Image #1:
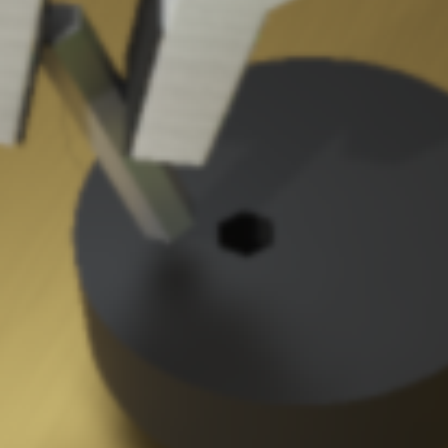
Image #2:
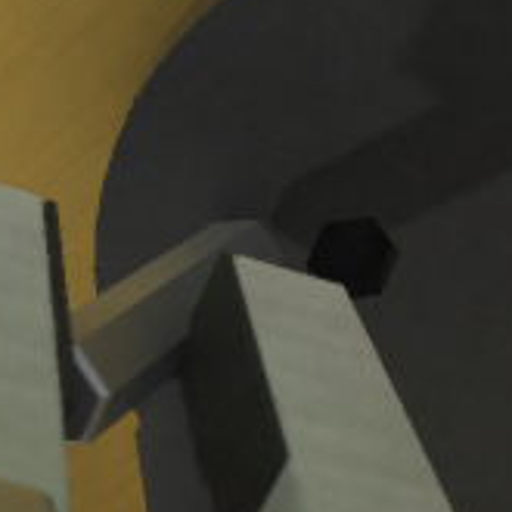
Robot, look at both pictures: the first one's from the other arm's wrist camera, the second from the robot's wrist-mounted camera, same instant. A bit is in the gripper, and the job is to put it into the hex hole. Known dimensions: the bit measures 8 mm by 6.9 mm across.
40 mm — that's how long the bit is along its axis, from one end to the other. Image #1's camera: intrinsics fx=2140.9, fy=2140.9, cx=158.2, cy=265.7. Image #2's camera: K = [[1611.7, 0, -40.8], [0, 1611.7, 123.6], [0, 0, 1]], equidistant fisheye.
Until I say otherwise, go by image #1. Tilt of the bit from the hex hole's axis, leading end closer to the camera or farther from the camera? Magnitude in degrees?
0 deg
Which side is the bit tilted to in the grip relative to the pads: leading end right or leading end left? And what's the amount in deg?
31 deg right
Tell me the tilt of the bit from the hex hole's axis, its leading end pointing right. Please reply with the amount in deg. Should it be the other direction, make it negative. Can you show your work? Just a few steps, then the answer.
Leading end at (171, 220)
30 mm back along its center line: (83, 74)
If it were straight, that would be at (153, 59)
The difference has a component of 71.1 px left
At about 8.1 px/mm, that's 71.1 / 8.1 = 8.8 mm
Its rear end leans asin(8.8 / 30) = 17° that way, so its leading end points right
=> 17
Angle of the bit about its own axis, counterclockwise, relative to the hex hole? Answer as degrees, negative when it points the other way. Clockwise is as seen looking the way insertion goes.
-1
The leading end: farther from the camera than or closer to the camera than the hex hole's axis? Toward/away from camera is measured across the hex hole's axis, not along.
Closer
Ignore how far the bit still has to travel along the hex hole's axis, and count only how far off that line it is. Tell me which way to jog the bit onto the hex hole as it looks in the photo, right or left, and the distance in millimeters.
Right, 9.8 millimeters
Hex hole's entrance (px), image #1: (245, 233)
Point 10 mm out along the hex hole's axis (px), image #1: (242, 184)
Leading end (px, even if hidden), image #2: (243, 258)
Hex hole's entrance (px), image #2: (352, 259)
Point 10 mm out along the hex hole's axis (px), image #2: (356, 299)
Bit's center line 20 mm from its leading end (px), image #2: (160, 318)
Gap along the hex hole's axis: 5.6 mm
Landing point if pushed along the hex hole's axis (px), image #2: (245, 237)
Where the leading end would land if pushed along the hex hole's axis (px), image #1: (174, 248)
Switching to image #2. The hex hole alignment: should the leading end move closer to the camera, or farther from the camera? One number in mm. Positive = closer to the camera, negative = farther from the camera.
-2.0
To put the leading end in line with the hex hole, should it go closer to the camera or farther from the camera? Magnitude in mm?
2.0 mm farther
